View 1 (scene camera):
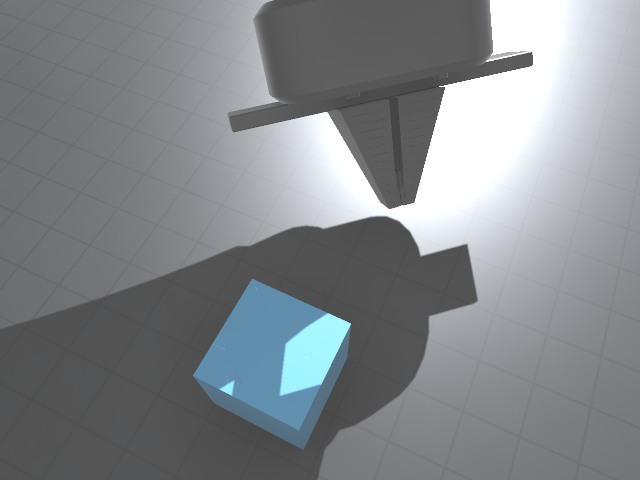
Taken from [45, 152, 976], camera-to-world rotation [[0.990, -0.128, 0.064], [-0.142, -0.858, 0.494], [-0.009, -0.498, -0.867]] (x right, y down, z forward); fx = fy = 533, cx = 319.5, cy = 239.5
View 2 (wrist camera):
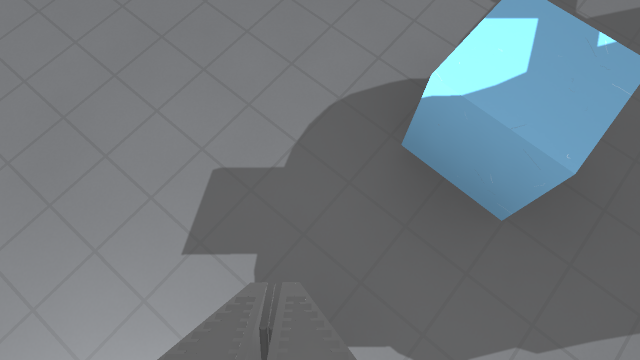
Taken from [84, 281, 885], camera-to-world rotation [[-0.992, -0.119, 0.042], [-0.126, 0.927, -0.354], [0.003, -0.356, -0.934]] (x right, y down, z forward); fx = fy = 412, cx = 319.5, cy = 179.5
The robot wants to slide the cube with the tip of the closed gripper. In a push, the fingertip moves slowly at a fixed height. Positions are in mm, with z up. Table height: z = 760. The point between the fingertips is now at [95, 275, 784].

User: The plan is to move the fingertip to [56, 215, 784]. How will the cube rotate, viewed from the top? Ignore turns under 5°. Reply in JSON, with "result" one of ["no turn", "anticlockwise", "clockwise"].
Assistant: {"result": "clockwise"}

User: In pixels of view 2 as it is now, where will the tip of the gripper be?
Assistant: [445, 102]

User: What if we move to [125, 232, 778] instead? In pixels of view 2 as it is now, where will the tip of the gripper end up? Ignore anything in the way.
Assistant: [199, 138]

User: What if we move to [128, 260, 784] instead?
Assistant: [158, 224]

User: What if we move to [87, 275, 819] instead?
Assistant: [304, 293]

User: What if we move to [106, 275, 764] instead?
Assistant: [243, 303]

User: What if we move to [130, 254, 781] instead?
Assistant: [159, 205]
